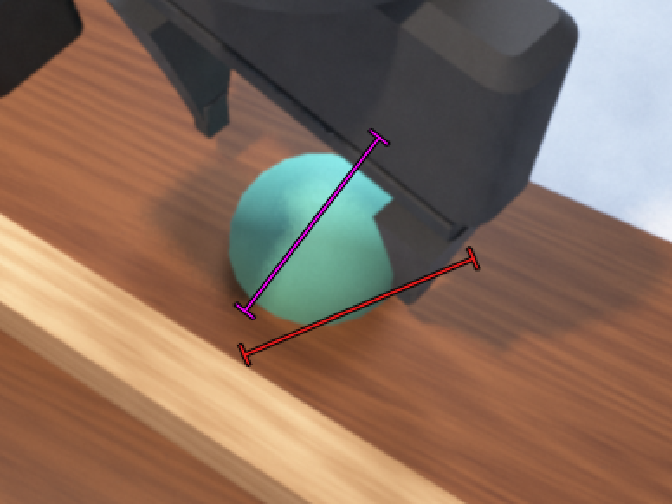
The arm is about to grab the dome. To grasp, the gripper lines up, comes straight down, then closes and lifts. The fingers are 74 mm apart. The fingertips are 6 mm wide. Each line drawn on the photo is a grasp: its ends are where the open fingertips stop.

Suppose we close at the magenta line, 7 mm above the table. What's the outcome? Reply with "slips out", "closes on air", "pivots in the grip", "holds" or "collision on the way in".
holds
